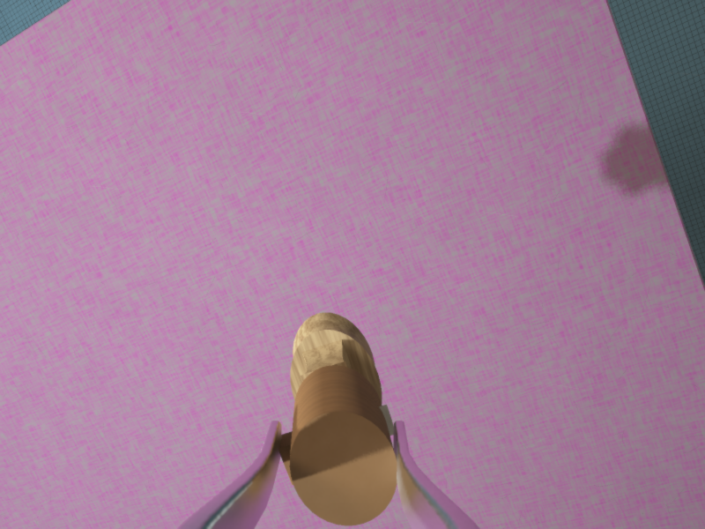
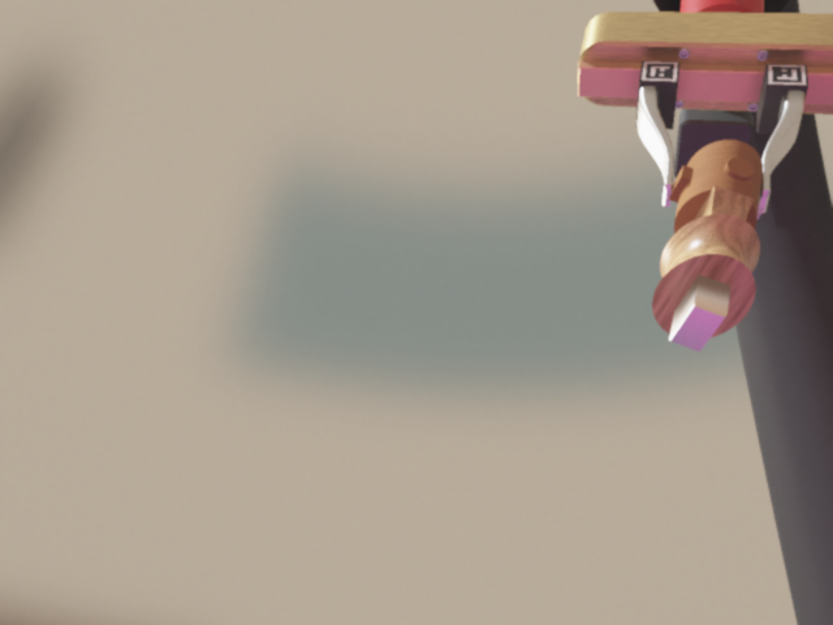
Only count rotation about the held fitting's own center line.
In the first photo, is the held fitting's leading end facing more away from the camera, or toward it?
away
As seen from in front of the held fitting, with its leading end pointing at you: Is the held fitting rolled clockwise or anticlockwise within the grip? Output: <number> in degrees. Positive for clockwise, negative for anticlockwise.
17
